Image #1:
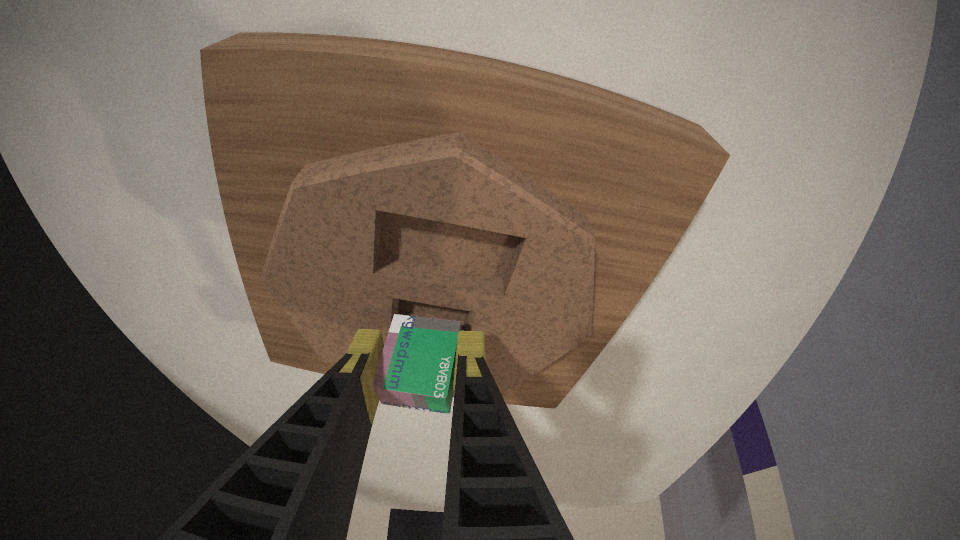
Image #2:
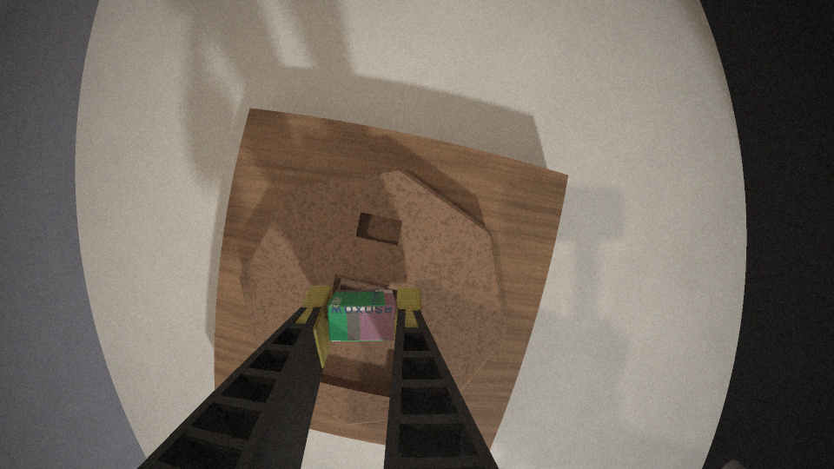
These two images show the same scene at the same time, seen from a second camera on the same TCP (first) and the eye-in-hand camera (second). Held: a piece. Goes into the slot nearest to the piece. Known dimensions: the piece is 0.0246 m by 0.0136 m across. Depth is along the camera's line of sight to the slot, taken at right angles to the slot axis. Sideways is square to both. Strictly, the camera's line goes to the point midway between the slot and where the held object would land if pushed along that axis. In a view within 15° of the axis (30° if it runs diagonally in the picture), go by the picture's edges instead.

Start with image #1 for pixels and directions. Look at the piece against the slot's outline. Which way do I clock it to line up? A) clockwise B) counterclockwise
A

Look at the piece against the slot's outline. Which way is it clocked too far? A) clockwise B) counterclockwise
B

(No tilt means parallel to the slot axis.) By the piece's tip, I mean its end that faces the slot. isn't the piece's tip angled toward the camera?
yes

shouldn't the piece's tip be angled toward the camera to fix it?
no

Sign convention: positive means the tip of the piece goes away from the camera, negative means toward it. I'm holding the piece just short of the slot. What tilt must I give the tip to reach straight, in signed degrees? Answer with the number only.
3.6

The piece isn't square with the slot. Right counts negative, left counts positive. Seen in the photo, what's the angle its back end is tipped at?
4.4°
